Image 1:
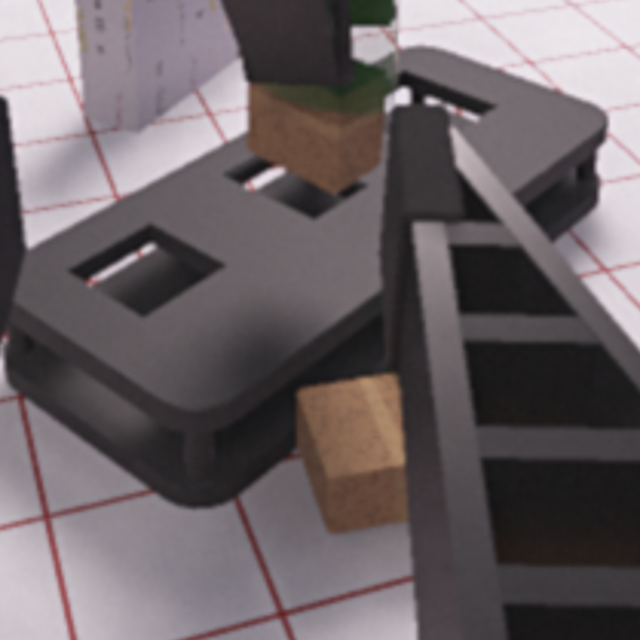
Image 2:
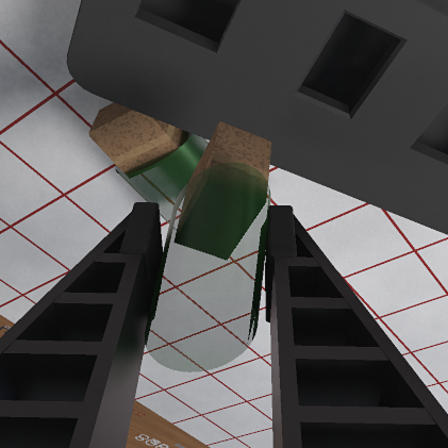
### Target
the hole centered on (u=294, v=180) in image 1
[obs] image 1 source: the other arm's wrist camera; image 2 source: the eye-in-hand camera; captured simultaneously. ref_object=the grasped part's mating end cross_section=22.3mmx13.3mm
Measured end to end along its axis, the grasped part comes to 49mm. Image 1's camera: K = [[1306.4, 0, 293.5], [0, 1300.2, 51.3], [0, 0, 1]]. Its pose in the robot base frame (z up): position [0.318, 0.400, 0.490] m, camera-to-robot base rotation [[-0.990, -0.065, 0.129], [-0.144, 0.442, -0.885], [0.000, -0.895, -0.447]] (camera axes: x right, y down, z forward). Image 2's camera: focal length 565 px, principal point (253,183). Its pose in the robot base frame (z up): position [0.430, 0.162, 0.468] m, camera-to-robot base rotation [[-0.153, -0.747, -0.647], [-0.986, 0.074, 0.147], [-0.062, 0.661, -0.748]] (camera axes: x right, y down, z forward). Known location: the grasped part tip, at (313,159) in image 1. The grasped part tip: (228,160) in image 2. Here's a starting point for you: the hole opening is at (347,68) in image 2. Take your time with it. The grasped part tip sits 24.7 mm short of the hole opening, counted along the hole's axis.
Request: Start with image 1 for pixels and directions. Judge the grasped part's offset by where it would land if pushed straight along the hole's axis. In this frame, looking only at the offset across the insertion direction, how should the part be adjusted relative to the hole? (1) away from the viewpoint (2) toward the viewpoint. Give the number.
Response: 1

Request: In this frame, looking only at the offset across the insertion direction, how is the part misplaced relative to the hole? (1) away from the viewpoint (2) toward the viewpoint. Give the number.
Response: 2

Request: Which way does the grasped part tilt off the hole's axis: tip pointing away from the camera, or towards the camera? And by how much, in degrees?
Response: 1.5° away

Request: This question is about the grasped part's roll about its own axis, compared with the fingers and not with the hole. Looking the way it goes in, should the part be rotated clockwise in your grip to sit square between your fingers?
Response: No

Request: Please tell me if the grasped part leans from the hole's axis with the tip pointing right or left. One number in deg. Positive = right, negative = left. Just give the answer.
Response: -1.8

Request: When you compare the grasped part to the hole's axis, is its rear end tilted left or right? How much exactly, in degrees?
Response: 1.8° right

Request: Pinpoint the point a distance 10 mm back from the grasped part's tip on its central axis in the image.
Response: (315,114)

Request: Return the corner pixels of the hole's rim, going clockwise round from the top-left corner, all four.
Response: (227,174), (277,146), (363,185), (313,216)

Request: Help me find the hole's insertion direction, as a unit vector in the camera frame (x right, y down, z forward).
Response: [0.00, 0.89, 0.45]

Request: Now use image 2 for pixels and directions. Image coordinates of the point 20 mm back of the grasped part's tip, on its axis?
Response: (218,220)

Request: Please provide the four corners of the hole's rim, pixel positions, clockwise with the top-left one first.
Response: (345,14), (401,41), (349,116), (297,93)

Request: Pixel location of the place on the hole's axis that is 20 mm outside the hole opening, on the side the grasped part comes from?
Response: (352,111)

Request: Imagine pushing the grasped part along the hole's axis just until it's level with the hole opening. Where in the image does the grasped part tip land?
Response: (236,105)

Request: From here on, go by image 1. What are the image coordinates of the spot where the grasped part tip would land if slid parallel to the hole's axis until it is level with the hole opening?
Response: (312,265)

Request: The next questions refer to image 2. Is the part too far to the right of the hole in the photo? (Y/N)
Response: N

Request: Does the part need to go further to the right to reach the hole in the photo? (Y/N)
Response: Y

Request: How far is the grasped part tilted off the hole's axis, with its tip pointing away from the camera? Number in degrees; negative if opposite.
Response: -2.1

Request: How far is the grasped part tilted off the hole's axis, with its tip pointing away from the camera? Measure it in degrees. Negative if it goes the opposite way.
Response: -2.1
